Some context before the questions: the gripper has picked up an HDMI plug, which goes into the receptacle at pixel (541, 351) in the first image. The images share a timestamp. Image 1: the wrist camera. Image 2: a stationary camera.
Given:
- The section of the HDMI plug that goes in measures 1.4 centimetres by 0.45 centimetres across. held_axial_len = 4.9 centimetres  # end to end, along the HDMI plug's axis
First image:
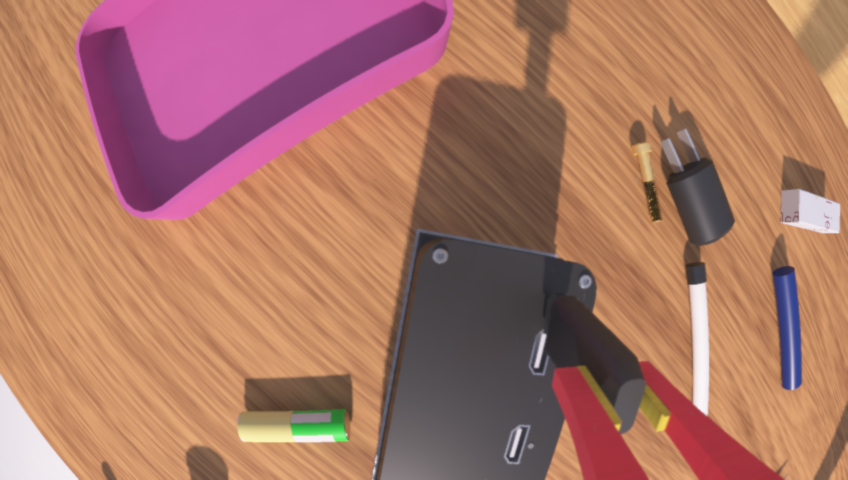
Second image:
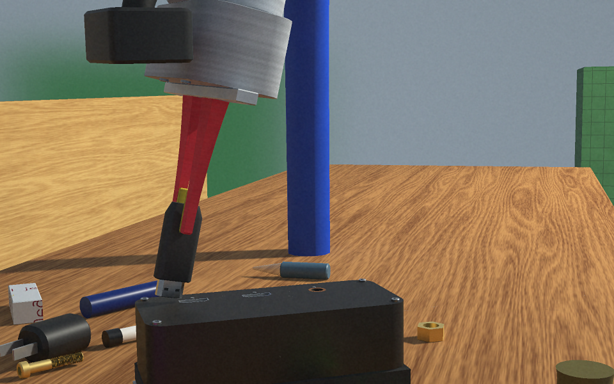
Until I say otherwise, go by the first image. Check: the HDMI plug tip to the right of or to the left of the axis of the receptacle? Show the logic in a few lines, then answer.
Tip at (551, 313), receptacle at (541, 351)
Gap along the axis ≈ 3.4 mm
Pushed straight in, it lands at (548, 311)
Its miss has a component of 5.1 px to the right
Scale that way ≈ 2.95 px/mm
Offset = 5.1 / 2.95 = 1.7 mm
Final answer: Right
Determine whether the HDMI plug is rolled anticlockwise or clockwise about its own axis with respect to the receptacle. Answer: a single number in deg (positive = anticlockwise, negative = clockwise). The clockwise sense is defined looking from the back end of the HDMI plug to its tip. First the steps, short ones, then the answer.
Across its tip, its midline runs from (545, 314) to (558, 313)
Matched to the receptacle, that would run from (545, 312) to (558, 314)
So it's rolled about 10° anticlockwise
Final answer: 10
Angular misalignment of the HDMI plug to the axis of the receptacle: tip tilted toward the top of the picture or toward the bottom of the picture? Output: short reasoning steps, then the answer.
Tip at (551, 313)
30 mm back along its center line: (591, 363)
If it were straight, that would be at (594, 337)
The difference has a component of 26.5 px toward the bottom of the picture
At about 3.96 px/mm, that's 26.5 / 3.96 = 6.7 mm
Its back end leans asin(6.7 / 30) = 13° that way, so its tip points toward the top of the picture
Final answer: Up
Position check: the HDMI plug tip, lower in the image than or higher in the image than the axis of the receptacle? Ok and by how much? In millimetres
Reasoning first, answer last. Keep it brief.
Tip at (551, 313), receptacle at (541, 351)
Gap along the axis ≈ 3.4 mm
Pushed straight in, it lands at (548, 311)
Its miss has a component of 39.9 px toward the top of the picture
Scale that way ≈ 3.05 px/mm
Offset = 39.9 / 3.05 = 13.1 mm
Final answer: Higher, 13.1 mm
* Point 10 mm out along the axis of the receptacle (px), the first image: (551, 361)
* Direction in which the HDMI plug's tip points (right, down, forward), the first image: [-0.05, -0.24, 0.97]
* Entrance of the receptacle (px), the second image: (194, 300)
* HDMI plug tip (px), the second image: (168, 296)
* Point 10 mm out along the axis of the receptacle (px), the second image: (193, 282)
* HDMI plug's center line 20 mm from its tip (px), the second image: (175, 259)
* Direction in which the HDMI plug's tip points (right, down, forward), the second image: [-0.18, 0.98, 0.01]
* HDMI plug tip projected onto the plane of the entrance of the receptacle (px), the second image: (169, 303)
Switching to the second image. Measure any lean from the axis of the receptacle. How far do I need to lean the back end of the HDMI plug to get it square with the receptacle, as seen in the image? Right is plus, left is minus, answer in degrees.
-12°
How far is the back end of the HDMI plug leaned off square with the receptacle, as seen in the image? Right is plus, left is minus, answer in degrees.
12°
